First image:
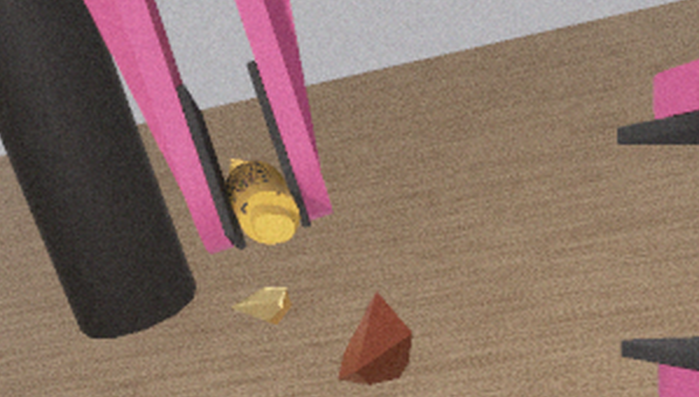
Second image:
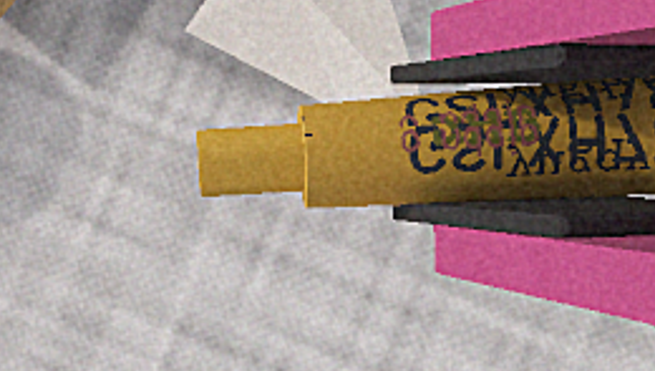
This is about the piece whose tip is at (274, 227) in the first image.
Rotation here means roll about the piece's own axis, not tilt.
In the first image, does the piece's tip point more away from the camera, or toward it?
toward
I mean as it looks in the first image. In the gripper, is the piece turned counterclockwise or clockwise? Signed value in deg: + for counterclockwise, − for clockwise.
-27
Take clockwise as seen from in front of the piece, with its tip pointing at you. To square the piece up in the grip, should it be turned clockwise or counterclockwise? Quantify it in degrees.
27° counterclockwise
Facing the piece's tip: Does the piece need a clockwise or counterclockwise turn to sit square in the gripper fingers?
counterclockwise
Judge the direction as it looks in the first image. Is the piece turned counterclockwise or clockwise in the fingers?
clockwise
